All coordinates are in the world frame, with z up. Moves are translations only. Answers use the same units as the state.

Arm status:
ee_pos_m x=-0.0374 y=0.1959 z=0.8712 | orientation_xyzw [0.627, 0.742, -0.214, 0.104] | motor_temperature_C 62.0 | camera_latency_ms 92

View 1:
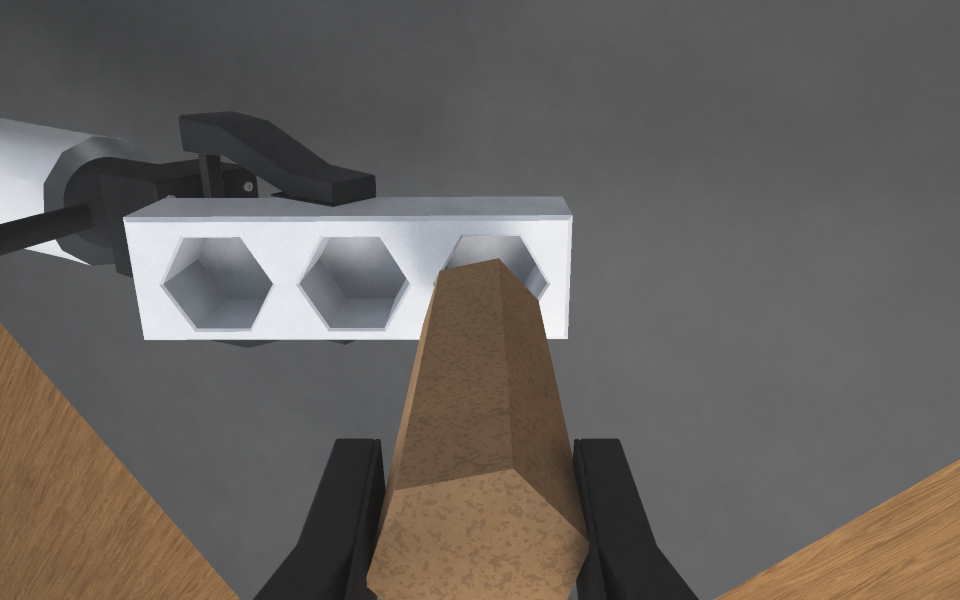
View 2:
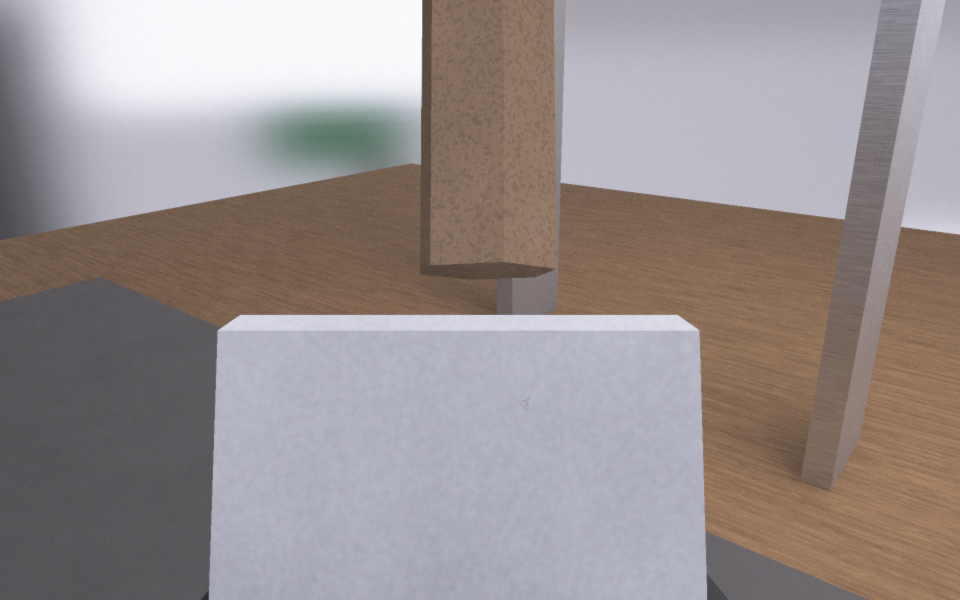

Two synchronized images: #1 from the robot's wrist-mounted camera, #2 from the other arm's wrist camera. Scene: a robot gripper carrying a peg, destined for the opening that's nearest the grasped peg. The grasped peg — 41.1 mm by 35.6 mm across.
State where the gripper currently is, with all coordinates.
x=-0.0374 y=0.1959 z=0.8712
